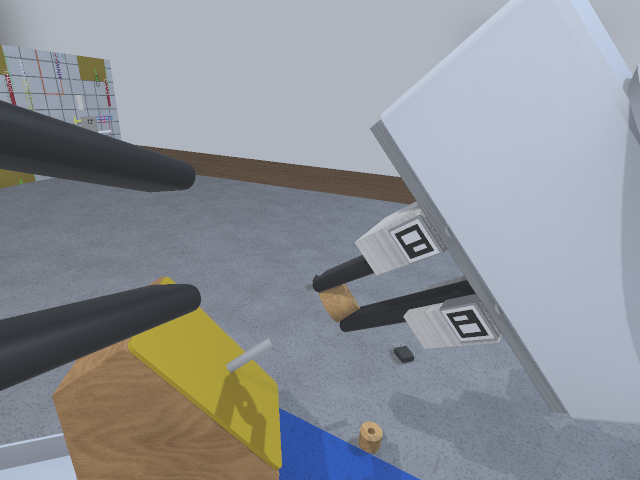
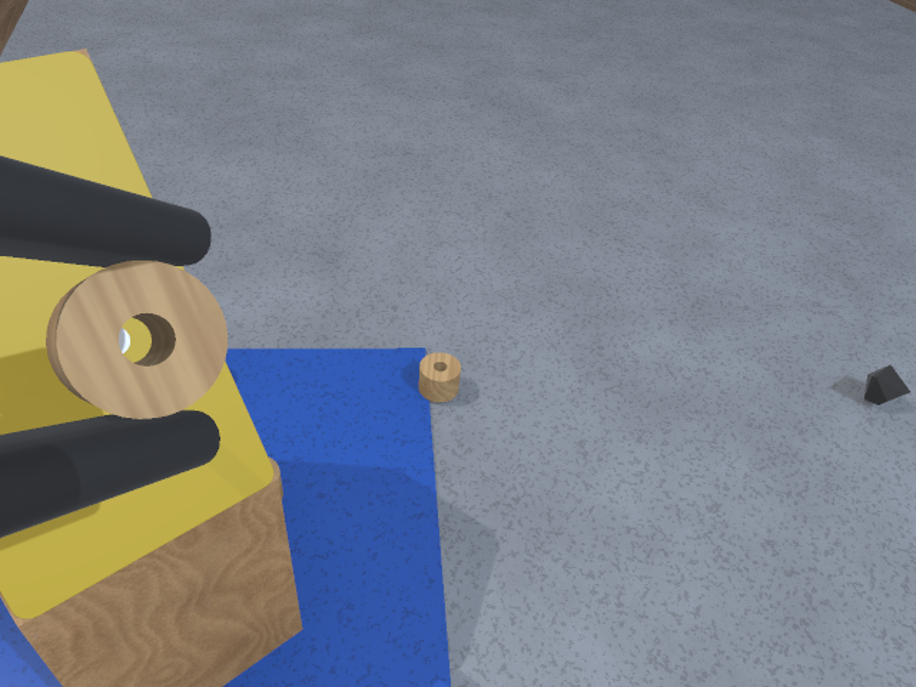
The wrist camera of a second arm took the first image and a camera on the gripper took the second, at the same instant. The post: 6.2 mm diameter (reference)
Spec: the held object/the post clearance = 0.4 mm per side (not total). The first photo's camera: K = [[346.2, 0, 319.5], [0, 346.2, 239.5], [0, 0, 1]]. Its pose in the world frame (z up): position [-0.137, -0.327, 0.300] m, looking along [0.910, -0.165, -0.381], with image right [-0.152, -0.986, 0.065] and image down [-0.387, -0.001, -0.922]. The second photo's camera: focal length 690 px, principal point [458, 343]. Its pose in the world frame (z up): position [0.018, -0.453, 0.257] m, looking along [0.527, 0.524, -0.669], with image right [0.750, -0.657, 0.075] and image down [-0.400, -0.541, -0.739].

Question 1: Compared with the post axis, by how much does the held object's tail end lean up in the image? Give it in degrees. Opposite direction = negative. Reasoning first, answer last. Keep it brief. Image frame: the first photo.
Leading end at [328, 307]
10 mm back along its center line: [342, 298]
If it were straight, that would be at [342, 298]
The difference has a component of 0.0 px up in the image
At about 1.7 px/mm, that's 0.0 / 1.7 = 0.0 mm
Its tail end leans asin(0.0 / 10) = 0° that way
Final answer: 0

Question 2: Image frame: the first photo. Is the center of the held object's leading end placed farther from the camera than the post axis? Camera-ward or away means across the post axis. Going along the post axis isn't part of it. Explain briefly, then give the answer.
Leading end at [328, 307], post at [272, 341]
Gap along the axis ≈ 42.0 mm
Pushed straight on, it lands at [270, 343]
Its miss has a component of 2.6 px closer to the camera
Scale that way ≈ 0.59 px/mm
Offset = 2.6 / 0.59 = 4.4 mm
Final answer: No
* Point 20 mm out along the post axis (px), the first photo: [298, 324]
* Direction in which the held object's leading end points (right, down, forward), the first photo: [-0.83, 0.55, 0.09]
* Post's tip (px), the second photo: [113, 341]
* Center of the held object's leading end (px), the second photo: [126, 340]
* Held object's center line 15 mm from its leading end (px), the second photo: [146, 339]
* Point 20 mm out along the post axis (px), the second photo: [131, 340]
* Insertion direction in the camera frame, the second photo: [-0.57, 0.00, 0.82]
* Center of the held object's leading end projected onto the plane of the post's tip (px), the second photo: [88, 341]
